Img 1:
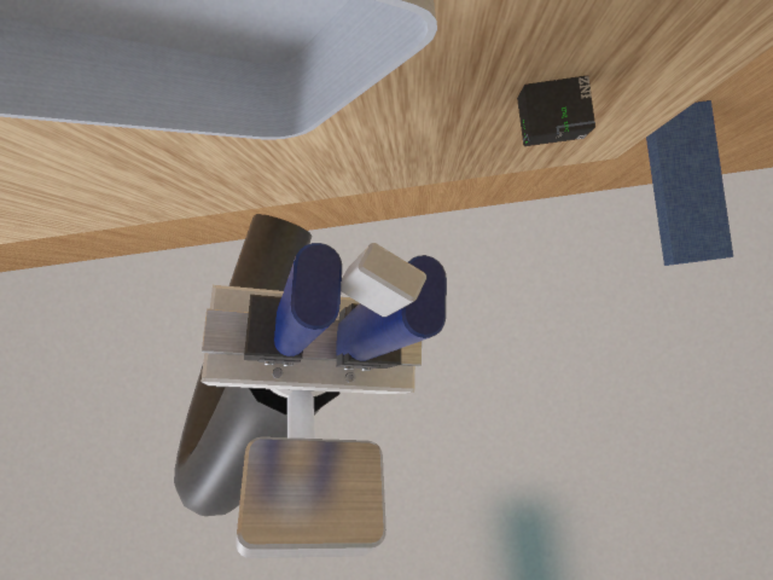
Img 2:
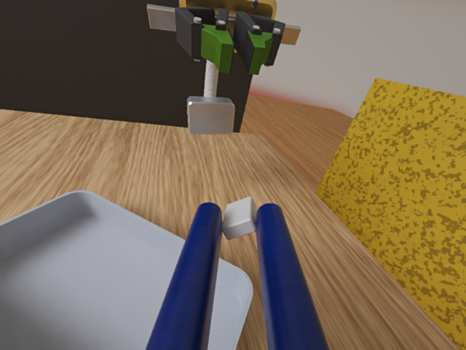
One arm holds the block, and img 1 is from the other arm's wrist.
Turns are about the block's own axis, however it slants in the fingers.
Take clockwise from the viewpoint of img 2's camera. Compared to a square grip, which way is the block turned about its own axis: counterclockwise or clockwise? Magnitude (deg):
25.0° counterclockwise
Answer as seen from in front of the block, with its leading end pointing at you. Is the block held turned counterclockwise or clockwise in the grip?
clockwise
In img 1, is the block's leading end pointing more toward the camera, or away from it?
toward
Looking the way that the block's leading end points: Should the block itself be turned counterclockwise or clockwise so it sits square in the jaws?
clockwise
